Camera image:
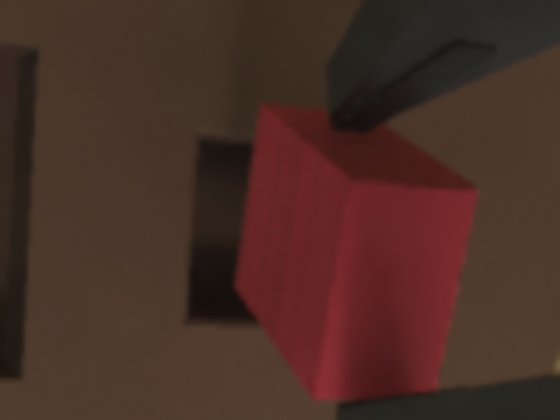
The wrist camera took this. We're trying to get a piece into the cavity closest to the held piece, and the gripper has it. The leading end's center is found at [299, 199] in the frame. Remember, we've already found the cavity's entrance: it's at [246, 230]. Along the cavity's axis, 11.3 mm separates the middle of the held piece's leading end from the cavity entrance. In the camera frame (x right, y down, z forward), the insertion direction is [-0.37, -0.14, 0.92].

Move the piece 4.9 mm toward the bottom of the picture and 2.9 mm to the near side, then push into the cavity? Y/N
No. Swing the piece's tail end 16 degrees toward the top of the picture, pivoting on its leading end. Then make that move, and guide it straight in.
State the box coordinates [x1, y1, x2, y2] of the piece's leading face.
[233, 101, 366, 289]
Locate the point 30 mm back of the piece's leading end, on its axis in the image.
[382, 283]
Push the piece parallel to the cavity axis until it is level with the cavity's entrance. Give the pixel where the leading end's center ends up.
[270, 197]
